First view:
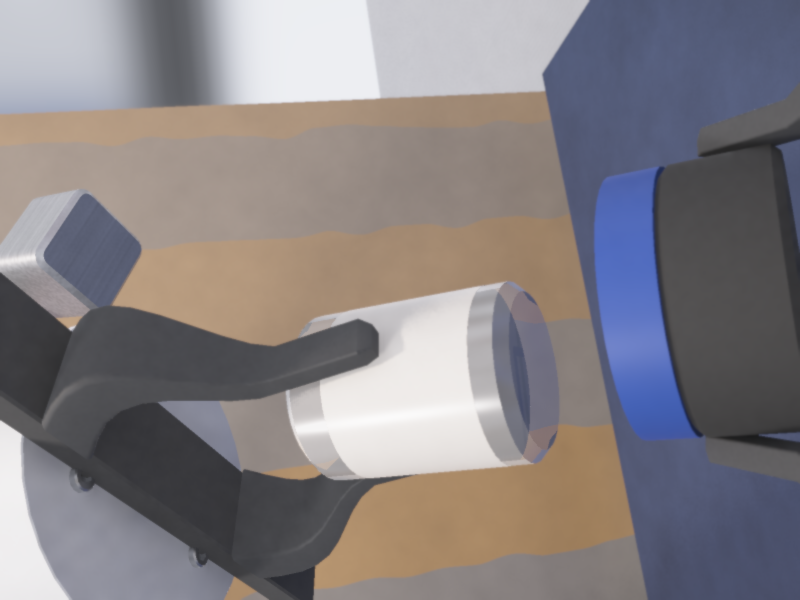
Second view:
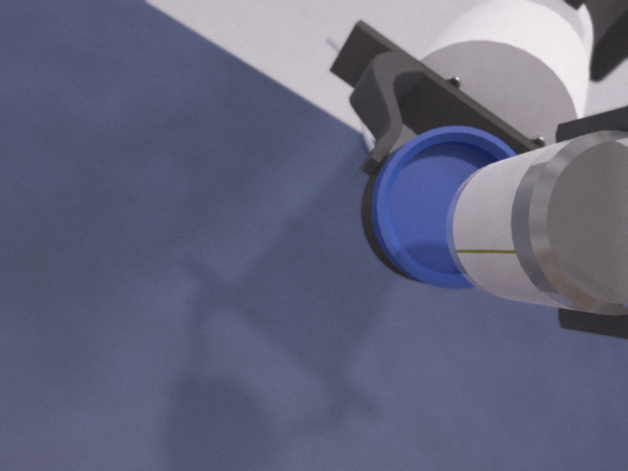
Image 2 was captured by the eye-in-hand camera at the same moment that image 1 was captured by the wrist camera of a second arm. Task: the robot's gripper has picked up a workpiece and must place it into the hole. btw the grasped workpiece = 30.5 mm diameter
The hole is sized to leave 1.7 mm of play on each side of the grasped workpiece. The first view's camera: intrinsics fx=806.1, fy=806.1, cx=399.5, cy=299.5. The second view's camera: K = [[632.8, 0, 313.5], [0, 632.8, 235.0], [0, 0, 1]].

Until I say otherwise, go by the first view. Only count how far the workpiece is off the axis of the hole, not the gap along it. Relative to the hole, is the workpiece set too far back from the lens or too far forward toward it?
Too far back from the lens, 1.3 mm.
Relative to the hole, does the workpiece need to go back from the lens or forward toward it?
Forward toward the lens, 1.3 mm.
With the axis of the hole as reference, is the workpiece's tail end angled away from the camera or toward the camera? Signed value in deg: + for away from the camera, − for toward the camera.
-3
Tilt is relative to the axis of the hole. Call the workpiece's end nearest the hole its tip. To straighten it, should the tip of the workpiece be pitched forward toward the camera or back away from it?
The tip should be pitched forward toward the camera.
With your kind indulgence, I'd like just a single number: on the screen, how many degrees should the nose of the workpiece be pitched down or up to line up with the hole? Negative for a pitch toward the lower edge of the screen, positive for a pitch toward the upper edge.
-2°
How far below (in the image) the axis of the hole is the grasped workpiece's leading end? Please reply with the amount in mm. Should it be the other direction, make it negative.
8.2
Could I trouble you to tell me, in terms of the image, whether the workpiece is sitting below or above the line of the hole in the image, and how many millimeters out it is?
Below, 8.2 mm
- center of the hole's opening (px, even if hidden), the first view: [631, 307]
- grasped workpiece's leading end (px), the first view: [536, 369]
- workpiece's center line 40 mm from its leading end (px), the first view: [329, 397]
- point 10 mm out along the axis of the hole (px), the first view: [569, 315]
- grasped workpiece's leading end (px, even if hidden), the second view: [507, 229]
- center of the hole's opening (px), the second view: [457, 207]
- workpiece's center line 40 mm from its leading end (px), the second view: [619, 222]
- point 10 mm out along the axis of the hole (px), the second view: [471, 205]
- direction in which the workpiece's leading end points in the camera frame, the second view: [-0.16, 0.02, 0.99]
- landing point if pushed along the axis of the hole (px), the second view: [479, 230]
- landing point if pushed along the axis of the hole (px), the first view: [640, 358]
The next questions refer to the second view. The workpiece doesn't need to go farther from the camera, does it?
No, it doesn't.
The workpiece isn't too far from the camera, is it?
Yes, it is.
